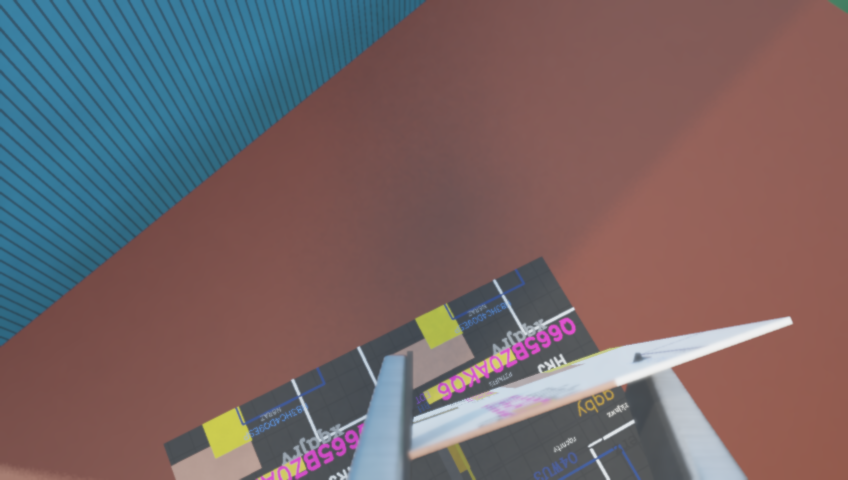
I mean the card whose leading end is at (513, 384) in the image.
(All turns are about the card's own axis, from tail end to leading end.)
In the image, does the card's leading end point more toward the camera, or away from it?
away
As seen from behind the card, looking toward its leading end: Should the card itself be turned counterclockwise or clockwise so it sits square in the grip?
clockwise
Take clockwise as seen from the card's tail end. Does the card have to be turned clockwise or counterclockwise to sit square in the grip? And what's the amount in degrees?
19 deg clockwise
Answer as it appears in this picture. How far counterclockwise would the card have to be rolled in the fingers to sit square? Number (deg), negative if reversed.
-19
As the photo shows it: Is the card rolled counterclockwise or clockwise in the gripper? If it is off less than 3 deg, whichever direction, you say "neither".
counterclockwise
